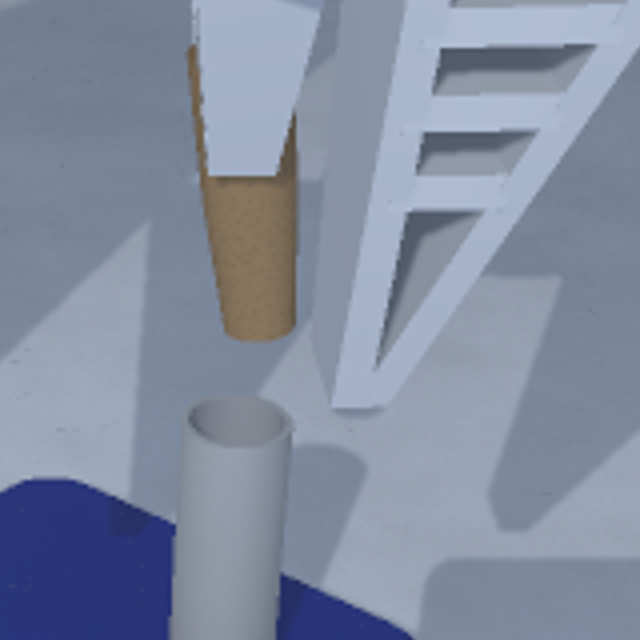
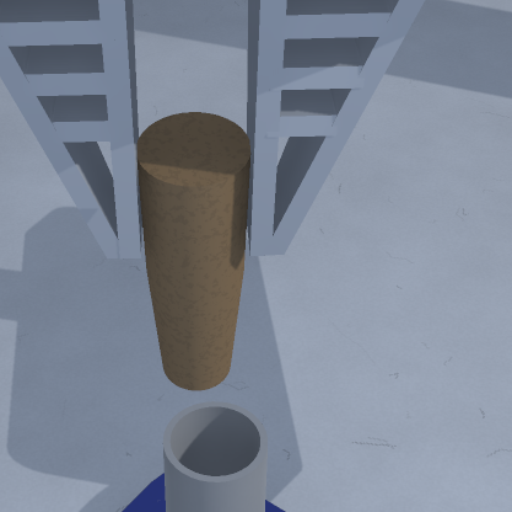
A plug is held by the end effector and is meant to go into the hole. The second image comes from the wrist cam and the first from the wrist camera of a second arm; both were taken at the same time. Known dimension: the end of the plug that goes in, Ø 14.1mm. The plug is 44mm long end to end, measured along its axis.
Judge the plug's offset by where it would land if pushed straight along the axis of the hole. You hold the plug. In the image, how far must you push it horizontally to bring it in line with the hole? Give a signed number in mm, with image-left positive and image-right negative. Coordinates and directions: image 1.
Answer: +2.4 mm
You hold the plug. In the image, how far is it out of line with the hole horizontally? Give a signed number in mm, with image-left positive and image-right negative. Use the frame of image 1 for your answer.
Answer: -2.4 mm
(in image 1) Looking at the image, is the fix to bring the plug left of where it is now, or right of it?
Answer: The fix is to bring it left.
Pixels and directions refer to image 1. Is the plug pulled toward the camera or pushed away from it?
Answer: pushed
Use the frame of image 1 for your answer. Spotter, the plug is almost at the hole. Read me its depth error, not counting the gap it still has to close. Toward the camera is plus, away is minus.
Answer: -3.1 mm
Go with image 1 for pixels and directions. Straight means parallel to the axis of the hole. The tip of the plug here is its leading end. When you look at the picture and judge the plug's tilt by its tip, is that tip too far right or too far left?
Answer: The tip is too far right.
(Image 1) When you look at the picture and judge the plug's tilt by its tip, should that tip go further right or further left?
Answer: The tip should go further left.
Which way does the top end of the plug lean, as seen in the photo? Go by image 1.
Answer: Left
